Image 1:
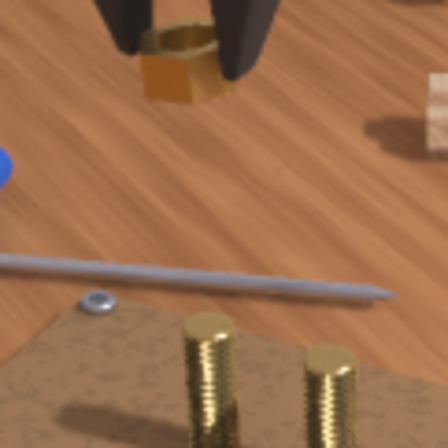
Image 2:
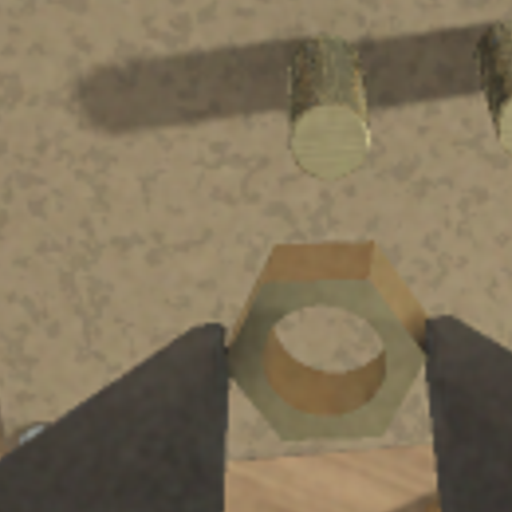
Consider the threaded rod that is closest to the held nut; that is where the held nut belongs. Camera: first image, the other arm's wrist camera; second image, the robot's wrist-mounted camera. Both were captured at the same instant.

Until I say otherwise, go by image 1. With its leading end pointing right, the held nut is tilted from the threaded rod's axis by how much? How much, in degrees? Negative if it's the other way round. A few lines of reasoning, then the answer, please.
Leading end at (193, 84)
10 mm back along its center line: (183, 15)
If it were straight, that would be at (190, 16)
The difference has a component of 6.2 px left
At about 7.53 px/mm, that's 6.2 / 7.53 = 0.8 mm
Its rear end leans asin(0.8 / 10) = 5° that way, so its leading end points right
=> 5
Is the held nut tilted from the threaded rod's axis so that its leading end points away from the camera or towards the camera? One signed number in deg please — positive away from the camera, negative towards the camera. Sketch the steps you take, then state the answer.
If it were straight, the held nut would be seen about 64° from end-on
It's seen about 67° from end-on
Its rear end leans 67 - 64 = 3° away from the camera, so its leading end points towards the camera
=> -3
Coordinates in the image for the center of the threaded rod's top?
(208, 324)
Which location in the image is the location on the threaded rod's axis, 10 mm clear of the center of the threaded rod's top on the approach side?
(204, 266)
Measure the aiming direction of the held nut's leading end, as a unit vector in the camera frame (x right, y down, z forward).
[0.11, 0.82, 0.56]
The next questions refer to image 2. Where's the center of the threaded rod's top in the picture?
(329, 143)
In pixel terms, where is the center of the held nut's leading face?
(332, 319)
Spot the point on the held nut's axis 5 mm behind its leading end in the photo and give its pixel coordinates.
(326, 350)
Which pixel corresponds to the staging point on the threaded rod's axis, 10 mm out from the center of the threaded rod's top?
(331, 181)
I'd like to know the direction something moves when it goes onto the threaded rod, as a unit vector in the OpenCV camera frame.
[-0.07, -0.48, 0.87]
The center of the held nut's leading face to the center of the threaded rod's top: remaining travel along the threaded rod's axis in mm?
38.8 mm
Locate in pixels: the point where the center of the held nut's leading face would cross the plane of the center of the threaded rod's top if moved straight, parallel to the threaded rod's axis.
(325, 140)
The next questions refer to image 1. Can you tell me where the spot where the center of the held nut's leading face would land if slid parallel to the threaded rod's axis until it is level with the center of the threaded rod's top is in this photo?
(207, 323)
